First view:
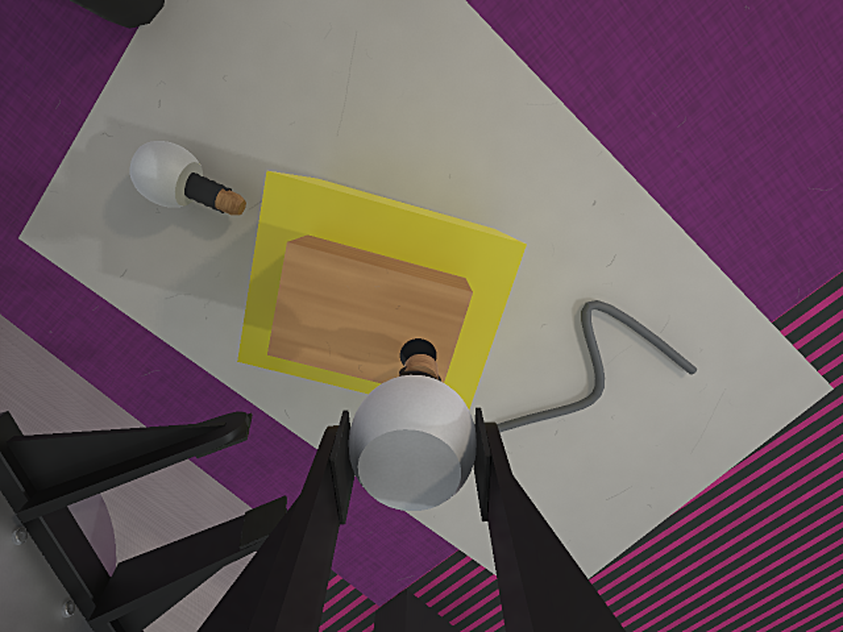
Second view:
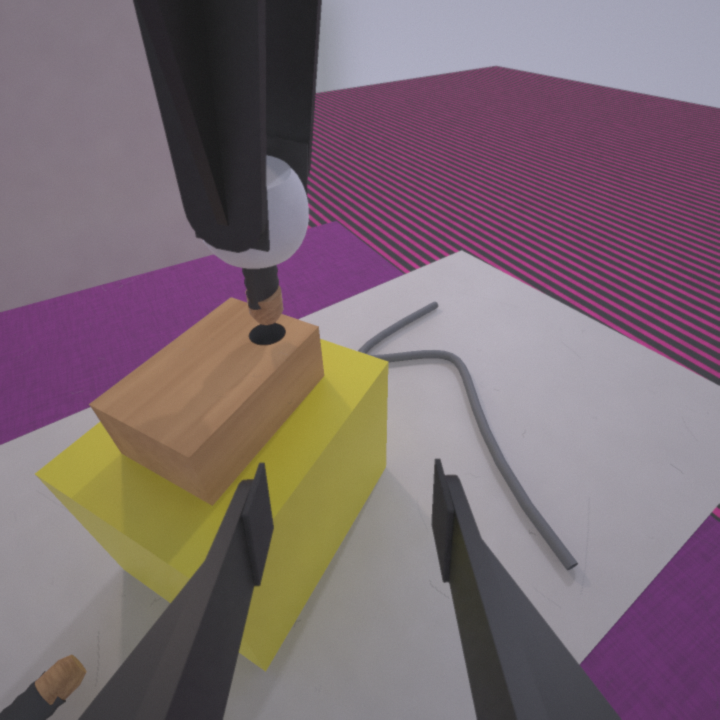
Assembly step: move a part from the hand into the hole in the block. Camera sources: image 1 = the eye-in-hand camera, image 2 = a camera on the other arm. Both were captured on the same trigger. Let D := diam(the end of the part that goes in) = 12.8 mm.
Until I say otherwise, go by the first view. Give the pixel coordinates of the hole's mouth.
[418, 355]
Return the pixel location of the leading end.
[421, 364]
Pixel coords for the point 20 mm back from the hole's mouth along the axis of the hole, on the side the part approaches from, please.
[417, 377]
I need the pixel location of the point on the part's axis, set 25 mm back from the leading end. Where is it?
[417, 402]
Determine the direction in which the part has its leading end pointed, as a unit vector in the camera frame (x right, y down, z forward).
[0.06, -0.37, 0.93]
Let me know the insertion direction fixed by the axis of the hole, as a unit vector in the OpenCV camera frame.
[0.00, -0.29, 0.96]
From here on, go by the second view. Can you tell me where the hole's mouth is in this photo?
[267, 333]
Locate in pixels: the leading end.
[267, 316]
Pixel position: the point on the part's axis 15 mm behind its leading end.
[262, 284]
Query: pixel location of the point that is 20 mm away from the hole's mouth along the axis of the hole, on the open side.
[257, 290]
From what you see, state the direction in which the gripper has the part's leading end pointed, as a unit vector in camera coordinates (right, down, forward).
[-0.04, 0.69, 0.72]
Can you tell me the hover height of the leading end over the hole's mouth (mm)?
7.2
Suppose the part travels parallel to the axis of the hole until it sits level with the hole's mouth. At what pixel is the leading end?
[270, 331]
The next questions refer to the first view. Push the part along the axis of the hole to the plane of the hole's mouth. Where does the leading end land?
[421, 357]
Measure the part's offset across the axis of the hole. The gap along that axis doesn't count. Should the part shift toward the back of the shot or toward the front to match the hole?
Toward the front
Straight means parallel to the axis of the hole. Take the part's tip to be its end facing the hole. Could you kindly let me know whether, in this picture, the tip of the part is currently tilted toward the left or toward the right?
The tip is tilted toward the right.
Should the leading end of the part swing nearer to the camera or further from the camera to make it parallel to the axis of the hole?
further
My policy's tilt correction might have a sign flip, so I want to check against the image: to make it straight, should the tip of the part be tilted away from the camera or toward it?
The tip should be tilted away from the camera.
